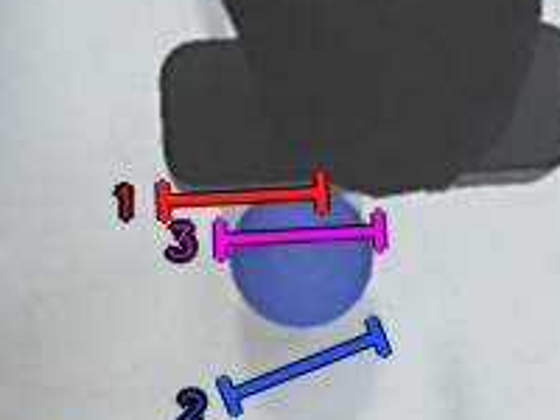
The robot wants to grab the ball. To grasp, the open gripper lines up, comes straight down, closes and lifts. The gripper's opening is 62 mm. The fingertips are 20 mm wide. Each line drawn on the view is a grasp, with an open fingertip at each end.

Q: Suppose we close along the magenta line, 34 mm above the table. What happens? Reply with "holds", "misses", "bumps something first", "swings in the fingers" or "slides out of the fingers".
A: holds
